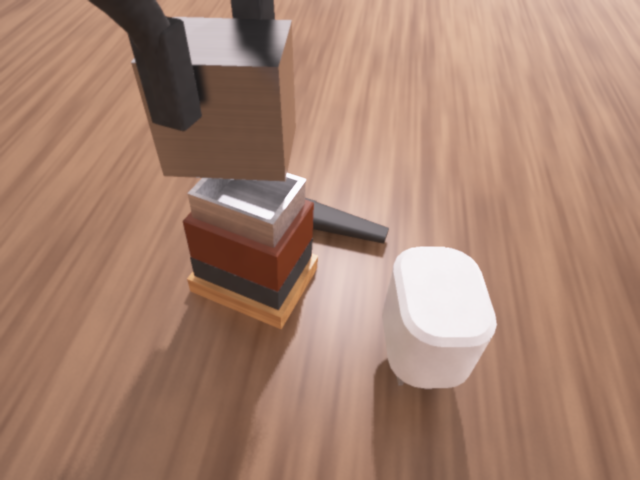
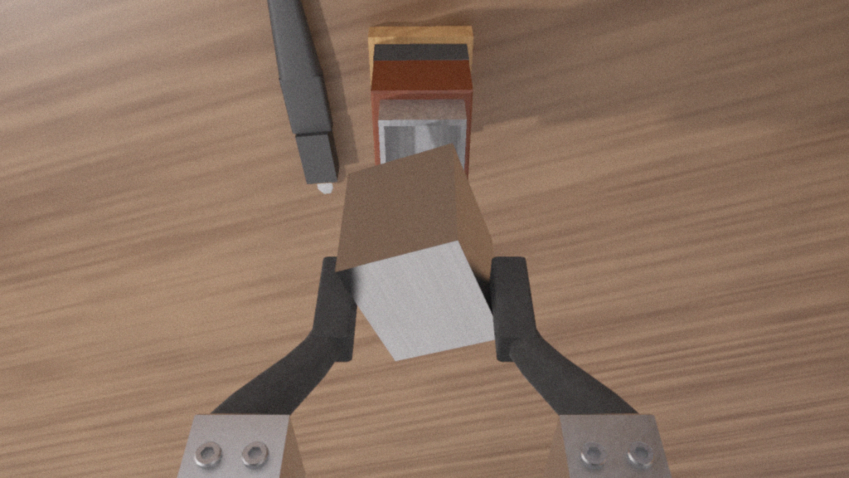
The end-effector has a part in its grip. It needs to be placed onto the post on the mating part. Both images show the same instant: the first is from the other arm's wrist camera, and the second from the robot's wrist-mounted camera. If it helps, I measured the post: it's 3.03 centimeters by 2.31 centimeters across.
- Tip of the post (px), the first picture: (248, 186)
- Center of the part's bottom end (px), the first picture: (233, 151)
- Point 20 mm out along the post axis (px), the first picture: (243, 134)
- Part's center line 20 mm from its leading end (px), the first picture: (224, 90)
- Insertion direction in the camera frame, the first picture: [-0.05, 0.67, 0.74]
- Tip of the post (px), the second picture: (422, 167)
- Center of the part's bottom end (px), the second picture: (423, 207)
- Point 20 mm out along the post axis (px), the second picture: (423, 213)
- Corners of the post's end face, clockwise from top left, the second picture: (378, 120), (466, 119), (462, 210), (383, 211)
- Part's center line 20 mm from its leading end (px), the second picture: (423, 262)
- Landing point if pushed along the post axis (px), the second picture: (422, 179)
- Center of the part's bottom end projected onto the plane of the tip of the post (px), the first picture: (237, 182)
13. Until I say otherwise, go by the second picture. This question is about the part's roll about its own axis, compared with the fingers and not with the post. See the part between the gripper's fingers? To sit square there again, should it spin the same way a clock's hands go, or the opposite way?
It should spin the same way as a clock's hands, by 20°.
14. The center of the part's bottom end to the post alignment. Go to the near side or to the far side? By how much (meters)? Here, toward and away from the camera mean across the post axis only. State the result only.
0.0040 m to the near side
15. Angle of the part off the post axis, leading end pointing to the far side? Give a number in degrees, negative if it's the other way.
-3
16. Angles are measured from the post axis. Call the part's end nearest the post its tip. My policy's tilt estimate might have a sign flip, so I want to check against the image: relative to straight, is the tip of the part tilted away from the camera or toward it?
The tip is tilted toward the camera.
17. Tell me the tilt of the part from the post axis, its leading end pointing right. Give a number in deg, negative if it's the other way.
1
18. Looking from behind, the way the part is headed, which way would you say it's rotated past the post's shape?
Counterclockwise.
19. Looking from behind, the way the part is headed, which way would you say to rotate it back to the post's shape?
Clockwise.
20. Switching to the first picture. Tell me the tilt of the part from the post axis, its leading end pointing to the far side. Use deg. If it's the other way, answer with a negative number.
-3
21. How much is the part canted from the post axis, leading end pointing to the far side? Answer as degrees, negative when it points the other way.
-3
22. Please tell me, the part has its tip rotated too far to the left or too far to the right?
Too far to the right.
